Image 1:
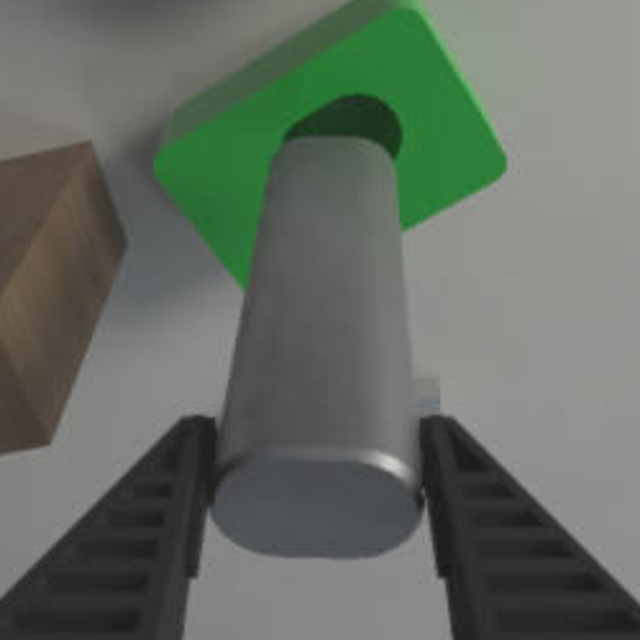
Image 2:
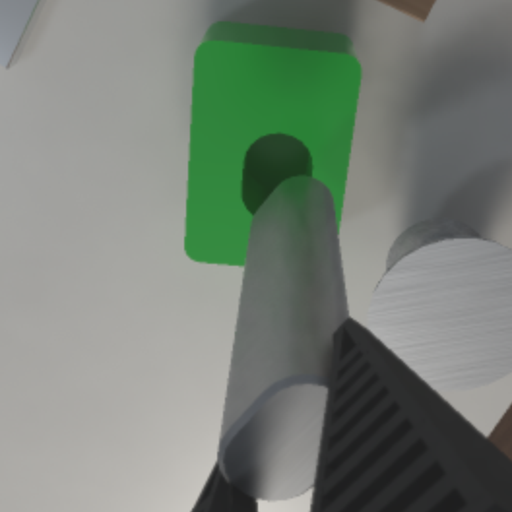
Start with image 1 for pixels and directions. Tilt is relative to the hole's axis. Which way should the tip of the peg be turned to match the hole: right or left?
Left
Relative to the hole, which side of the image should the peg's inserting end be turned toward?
Left
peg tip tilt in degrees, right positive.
2
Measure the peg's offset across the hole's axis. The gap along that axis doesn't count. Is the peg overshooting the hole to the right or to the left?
left
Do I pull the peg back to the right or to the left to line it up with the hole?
right
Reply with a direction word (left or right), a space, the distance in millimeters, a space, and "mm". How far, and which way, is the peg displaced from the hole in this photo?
left 2 mm
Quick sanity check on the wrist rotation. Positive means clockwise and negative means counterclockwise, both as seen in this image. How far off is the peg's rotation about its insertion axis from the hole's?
32°
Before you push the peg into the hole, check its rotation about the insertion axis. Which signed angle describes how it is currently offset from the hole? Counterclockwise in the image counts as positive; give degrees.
-32°
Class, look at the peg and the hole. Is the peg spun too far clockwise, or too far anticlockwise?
clockwise
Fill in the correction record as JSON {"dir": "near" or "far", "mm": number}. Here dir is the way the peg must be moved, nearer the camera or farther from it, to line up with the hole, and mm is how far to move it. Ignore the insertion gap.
{"dir": "far", "mm": 5}
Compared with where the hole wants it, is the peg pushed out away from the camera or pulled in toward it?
Pulled in
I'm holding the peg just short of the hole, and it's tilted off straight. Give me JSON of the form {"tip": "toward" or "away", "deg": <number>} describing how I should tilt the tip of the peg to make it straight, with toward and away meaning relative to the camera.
{"tip": "away", "deg": 2}
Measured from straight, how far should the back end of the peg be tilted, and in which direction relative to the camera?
2°, toward the camera
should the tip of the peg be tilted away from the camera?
yes
